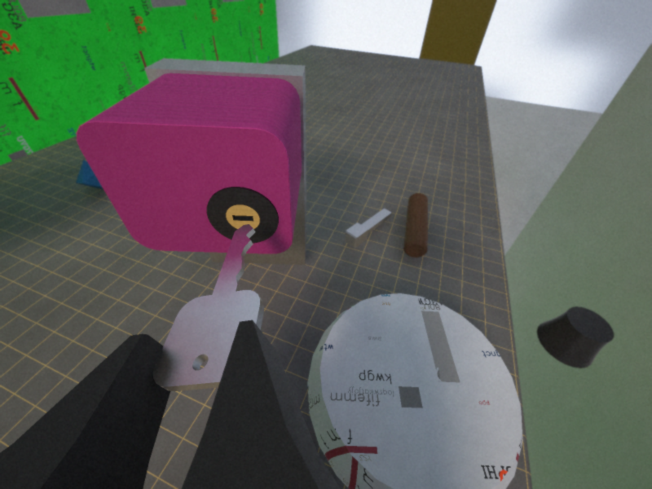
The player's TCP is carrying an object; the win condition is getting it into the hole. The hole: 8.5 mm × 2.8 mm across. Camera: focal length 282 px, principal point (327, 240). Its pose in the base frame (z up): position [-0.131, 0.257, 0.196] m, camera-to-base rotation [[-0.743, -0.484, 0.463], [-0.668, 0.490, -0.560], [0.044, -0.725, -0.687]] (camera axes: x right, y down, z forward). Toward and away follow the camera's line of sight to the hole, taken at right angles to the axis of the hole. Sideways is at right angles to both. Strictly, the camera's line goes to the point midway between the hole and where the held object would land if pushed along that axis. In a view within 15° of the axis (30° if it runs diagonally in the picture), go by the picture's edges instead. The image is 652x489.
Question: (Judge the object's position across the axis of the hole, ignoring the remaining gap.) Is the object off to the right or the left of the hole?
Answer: It's off to the right.
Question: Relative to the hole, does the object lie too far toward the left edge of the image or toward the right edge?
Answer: It lies too far toward the right edge.
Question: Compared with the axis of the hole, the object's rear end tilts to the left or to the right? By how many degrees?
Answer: 0°
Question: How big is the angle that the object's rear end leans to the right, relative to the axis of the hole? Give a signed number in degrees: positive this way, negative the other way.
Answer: 0
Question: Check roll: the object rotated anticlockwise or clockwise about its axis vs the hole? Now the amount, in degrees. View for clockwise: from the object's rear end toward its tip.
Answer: 15° anticlockwise
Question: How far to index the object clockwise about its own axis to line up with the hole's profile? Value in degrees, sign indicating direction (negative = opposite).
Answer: 15
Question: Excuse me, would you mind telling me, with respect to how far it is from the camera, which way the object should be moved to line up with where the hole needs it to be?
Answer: Farther from the camera
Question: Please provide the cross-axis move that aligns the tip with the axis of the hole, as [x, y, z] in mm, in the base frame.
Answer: [3.3, 3.0, -4.3]
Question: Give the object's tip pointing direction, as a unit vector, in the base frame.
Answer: [0.67, -0.74, 0.00]
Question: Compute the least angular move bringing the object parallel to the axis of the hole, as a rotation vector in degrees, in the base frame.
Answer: [0, 0, 0]
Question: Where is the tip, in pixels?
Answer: (247, 226)
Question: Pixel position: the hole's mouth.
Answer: (243, 218)
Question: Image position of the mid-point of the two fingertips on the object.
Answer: (207, 340)
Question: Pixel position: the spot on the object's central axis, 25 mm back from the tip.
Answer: (231, 277)
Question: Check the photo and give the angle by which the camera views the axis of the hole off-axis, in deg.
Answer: 42
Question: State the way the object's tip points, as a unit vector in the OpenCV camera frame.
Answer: [0.00, -0.69, 0.73]
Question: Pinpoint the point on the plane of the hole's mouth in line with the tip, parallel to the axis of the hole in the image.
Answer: (252, 210)
